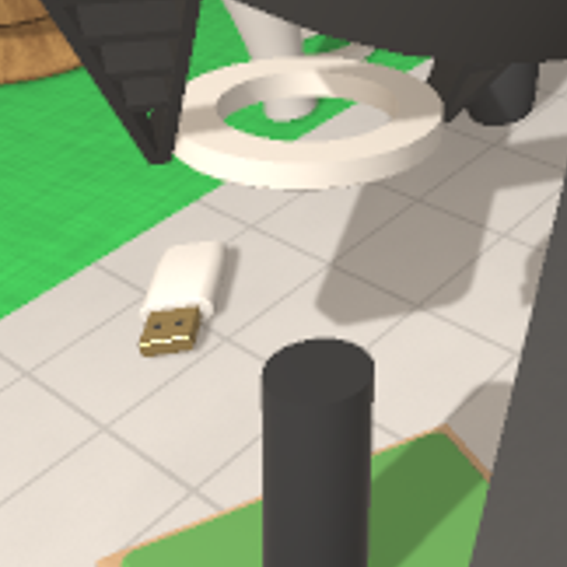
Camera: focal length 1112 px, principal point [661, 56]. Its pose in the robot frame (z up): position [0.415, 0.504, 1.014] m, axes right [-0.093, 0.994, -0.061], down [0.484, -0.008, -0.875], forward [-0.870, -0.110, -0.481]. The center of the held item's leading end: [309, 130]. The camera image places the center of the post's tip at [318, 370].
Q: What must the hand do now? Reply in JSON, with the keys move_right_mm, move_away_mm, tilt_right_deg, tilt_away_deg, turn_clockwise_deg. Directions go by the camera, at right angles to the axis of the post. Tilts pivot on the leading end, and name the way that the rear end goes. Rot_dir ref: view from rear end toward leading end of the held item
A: {"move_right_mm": 1.8, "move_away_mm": 0.3, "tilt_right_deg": 0, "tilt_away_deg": 0, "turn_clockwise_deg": 0}
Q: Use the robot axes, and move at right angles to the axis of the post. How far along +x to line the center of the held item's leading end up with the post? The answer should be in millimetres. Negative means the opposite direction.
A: -0.9
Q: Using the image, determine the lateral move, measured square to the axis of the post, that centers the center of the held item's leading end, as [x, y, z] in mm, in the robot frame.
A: [-0.9, 1.6, -0.4]
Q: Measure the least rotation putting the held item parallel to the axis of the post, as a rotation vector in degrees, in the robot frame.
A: [0, 0, 0]
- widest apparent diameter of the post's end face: 114 px
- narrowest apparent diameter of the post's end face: 66 px
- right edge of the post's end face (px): [374, 366]
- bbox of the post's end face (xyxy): [261, 338, 374, 404]
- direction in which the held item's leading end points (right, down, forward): [-0.12, 0.93, 0.34]
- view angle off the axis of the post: 54°
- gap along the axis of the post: 43.9 mm
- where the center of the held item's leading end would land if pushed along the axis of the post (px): [307, 372]
